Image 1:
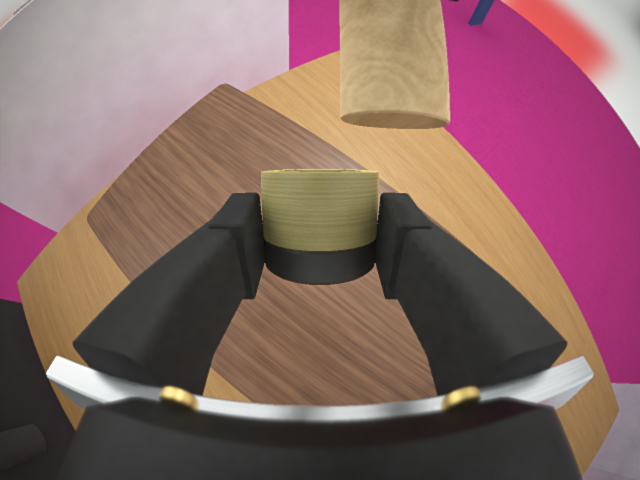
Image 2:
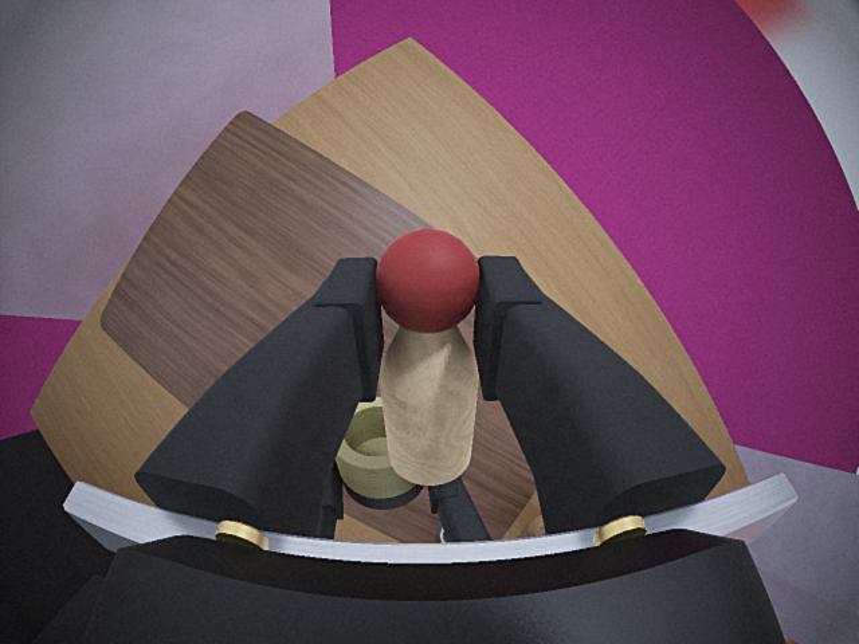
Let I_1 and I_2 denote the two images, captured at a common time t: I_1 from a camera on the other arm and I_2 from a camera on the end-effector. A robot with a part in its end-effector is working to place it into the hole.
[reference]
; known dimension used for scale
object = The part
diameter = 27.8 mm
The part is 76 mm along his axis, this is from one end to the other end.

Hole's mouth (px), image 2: [377, 429]
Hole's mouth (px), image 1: [319, 170]

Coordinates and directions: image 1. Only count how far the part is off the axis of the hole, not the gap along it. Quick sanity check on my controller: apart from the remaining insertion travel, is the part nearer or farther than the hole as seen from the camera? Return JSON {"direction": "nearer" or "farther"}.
{"direction": "nearer"}
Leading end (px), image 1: [395, 122]
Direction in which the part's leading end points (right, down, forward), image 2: [0.01, 0.85, 0.52]
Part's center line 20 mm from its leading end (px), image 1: [393, 50]
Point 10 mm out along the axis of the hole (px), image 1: [319, 141]
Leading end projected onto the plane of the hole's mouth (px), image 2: [430, 475]
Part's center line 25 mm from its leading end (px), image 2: [429, 400]
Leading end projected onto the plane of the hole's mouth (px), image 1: [394, 174]
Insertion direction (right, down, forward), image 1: [0.00, 0.96, 0.28]

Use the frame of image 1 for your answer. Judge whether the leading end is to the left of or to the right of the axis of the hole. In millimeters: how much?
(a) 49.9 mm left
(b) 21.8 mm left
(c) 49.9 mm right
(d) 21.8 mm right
d

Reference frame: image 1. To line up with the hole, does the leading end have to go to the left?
Yes
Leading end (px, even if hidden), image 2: [429, 452]
